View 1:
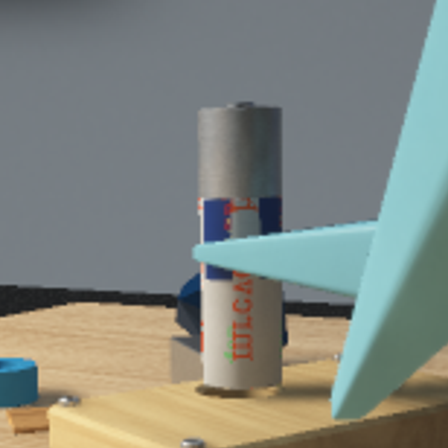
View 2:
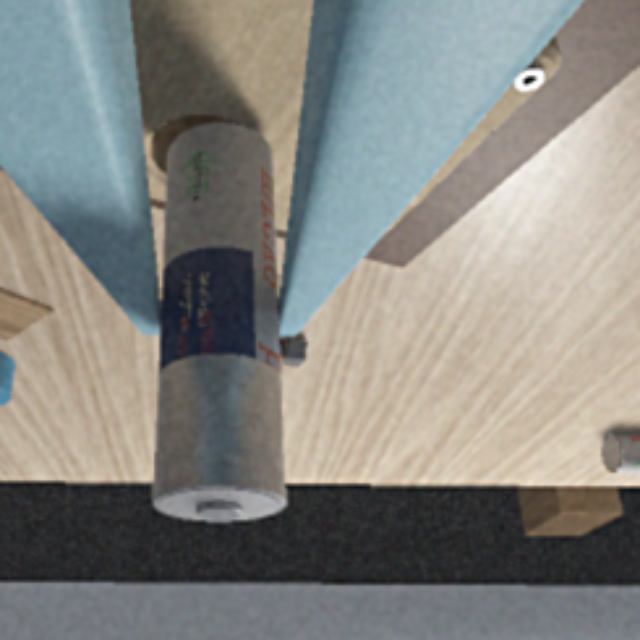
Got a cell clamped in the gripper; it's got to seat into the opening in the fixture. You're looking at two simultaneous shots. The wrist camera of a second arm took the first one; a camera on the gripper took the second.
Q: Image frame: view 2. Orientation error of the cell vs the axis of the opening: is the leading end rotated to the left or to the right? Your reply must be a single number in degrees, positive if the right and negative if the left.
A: 0

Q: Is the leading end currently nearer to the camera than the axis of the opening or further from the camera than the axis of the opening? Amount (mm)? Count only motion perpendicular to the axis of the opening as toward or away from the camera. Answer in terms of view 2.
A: Nearer, 3.1 mm

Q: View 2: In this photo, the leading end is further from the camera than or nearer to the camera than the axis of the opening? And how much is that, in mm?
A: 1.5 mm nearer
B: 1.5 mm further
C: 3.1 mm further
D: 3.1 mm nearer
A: D
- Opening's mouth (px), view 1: x=240, y=388
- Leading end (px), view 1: x=242, y=382
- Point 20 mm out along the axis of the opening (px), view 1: x=239, y=315
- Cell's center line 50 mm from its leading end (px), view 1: x=240, y=190
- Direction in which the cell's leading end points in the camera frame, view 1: [0.03, 0.97, 0.23]
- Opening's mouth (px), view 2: x=202, y=157
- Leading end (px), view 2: x=220, y=157
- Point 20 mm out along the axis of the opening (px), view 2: x=201, y=238
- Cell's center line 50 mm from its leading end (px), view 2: x=219, y=389
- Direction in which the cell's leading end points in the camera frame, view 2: [0.00, -0.89, 0.45]
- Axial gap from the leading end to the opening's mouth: 2.7 mm
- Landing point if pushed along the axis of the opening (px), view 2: x=220, y=147
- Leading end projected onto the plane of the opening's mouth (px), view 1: x=242, y=392
